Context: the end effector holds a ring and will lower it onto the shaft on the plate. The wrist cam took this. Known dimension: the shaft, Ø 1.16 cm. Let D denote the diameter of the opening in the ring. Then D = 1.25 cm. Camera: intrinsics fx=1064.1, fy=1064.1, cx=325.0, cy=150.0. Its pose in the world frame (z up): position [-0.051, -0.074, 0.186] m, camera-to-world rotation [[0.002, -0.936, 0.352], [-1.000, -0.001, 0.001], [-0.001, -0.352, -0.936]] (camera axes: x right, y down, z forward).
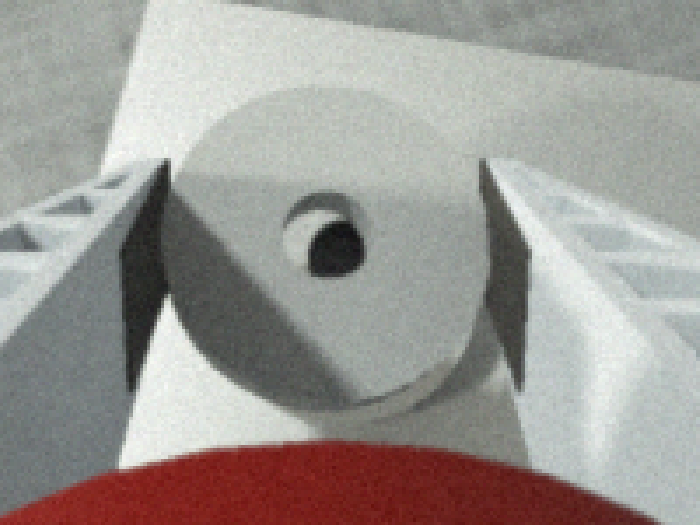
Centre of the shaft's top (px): [346, 255]
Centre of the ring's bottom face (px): [322, 252]
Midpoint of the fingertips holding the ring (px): [325, 216]
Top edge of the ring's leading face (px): [322, 109]
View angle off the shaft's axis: 15°
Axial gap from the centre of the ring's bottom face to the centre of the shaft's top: 8 mm
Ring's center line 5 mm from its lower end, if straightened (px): [322, 242]
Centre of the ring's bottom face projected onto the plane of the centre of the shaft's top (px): [322, 266]

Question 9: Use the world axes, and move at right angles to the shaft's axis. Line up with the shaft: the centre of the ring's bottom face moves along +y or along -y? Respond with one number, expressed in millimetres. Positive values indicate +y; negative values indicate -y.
-4

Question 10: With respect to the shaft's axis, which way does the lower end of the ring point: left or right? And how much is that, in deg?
6° left

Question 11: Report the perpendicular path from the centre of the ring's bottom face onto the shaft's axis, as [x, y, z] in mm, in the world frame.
[1.7, -3.6, 0.0]

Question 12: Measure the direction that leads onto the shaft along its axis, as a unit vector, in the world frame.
[0.00, 0.00, -1.00]

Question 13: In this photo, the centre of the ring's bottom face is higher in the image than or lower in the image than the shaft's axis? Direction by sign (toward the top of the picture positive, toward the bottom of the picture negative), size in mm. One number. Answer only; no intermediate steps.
-2
